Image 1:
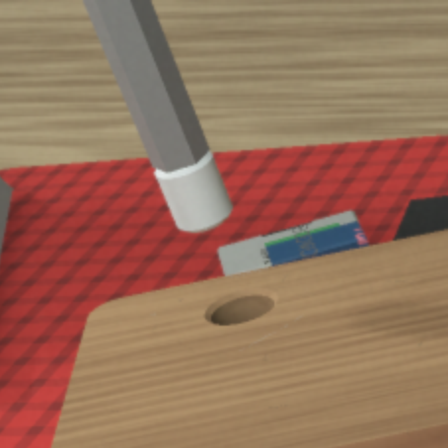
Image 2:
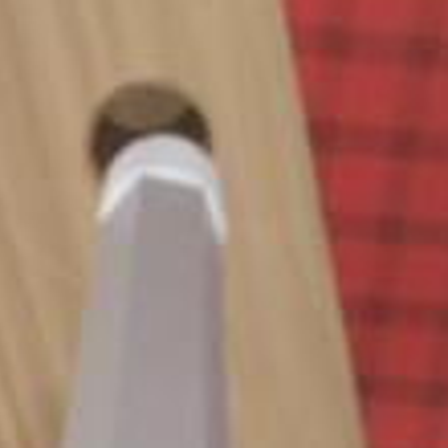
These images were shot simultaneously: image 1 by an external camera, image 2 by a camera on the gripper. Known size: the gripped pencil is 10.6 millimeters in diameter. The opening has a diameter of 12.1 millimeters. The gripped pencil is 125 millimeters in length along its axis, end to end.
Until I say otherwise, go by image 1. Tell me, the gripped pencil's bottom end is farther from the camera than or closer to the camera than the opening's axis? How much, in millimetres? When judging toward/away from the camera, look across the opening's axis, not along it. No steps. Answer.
Farther, 1.1 mm

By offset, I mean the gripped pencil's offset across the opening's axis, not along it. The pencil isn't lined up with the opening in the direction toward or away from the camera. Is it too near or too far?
Too far

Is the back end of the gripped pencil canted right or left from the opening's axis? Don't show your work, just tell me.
Left

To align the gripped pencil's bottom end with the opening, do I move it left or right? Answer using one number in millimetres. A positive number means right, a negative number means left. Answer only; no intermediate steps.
+1.3

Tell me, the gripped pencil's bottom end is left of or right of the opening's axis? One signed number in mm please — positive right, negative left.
-1.3

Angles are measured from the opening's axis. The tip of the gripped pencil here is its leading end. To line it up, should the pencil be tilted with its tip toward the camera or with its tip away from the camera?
Tilt it 2° with its tip toward the camera.

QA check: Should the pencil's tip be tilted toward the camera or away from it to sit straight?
The tip should be tilted 2° toward the camera.
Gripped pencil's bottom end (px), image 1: (206, 220)
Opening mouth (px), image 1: (241, 306)
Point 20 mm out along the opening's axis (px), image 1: (210, 208)
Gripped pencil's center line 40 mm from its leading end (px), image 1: (121, 11)
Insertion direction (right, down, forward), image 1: [0.18, 0.82, 0.54]
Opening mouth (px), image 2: (152, 154)
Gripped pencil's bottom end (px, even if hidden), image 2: (163, 196)
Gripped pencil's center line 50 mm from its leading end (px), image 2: (151, 394)
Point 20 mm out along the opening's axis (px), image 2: (160, 223)
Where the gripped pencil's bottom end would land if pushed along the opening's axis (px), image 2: (156, 137)
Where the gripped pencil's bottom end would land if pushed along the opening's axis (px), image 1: (233, 306)

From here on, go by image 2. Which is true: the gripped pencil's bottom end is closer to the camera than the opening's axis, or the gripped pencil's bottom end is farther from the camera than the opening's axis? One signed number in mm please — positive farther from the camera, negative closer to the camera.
-1.6

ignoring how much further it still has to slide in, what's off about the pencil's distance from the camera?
it's too close
